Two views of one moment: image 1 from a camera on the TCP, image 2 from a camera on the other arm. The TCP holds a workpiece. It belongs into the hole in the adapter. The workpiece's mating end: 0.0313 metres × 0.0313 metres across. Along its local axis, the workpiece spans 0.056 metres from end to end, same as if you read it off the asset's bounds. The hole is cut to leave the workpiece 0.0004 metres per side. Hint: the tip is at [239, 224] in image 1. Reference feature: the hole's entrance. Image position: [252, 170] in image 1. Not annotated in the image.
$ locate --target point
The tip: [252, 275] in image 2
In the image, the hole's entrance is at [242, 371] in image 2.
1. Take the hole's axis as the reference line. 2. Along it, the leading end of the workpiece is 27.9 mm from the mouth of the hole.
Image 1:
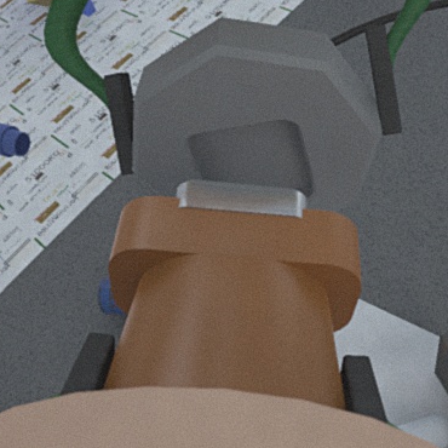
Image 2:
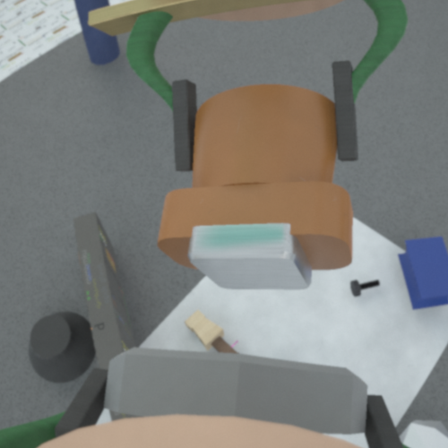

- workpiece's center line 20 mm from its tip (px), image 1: [233, 288]
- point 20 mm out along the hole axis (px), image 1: [248, 221]
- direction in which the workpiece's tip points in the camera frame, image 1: [0.05, -0.67, 0.75]
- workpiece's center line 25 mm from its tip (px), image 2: [259, 199]
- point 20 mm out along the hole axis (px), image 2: [248, 307]
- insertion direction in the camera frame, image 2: [-0.08, 0.93, -0.36]
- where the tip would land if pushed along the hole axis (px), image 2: [243, 369]
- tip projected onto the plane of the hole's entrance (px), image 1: [245, 151]
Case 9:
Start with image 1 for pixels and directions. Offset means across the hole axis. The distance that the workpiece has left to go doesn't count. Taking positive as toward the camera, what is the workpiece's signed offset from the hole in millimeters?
+7.1 mm
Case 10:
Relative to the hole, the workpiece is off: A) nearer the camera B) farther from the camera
A
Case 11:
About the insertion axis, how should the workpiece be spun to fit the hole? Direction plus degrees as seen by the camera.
CCW 18.3°
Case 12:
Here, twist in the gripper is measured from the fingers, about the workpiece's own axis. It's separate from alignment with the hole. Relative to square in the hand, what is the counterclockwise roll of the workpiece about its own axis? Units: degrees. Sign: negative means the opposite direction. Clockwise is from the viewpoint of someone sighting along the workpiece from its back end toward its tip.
0.0
